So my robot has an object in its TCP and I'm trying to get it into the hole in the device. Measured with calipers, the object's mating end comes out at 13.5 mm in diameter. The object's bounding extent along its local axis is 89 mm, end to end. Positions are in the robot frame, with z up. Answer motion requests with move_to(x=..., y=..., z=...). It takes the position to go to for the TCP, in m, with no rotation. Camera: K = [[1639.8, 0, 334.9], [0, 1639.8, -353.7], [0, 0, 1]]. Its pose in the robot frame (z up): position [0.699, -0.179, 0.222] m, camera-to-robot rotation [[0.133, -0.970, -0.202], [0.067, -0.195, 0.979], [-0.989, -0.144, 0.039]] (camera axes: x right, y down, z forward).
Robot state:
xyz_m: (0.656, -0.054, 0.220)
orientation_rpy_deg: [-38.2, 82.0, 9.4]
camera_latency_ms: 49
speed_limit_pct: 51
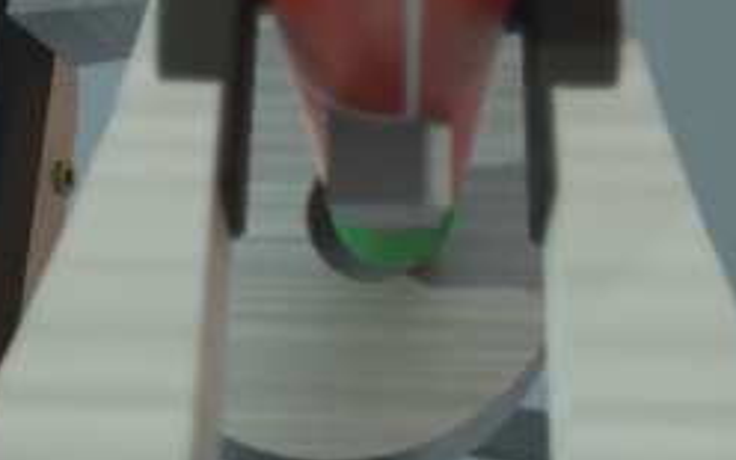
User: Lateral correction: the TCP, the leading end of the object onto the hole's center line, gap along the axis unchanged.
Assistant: move_to(x=0.657, y=-0.053, z=0.223)
